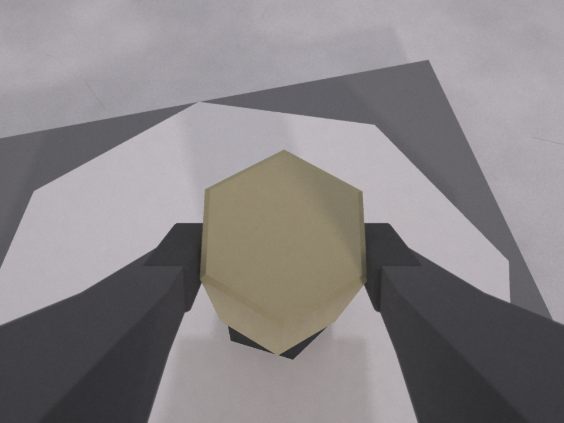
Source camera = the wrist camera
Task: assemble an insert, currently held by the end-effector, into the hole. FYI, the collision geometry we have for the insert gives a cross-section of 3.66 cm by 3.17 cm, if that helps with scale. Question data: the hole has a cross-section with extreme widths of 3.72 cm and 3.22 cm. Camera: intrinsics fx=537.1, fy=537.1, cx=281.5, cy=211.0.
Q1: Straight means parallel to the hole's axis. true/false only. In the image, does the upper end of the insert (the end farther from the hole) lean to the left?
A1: false
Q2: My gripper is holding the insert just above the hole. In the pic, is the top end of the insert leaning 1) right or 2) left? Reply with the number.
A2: 1
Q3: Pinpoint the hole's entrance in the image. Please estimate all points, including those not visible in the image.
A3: (278, 297)
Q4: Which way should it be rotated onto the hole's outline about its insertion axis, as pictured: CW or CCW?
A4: CCW
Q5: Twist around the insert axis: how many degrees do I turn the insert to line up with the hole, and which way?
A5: 13°, counterclockwise
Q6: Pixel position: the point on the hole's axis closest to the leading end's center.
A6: (277, 289)
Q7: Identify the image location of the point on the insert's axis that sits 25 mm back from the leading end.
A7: (280, 268)
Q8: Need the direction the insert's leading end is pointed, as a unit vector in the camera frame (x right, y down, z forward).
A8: [-0.03, 0.35, 0.94]
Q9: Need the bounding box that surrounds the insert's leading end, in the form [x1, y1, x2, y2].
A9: [225, 236, 329, 346]
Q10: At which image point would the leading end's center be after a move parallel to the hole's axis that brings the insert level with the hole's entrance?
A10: (278, 297)
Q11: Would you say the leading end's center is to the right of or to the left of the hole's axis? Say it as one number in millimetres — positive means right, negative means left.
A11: 0
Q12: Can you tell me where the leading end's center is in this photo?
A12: (277, 289)
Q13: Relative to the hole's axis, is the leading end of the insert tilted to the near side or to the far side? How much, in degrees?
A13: Far side, 7°
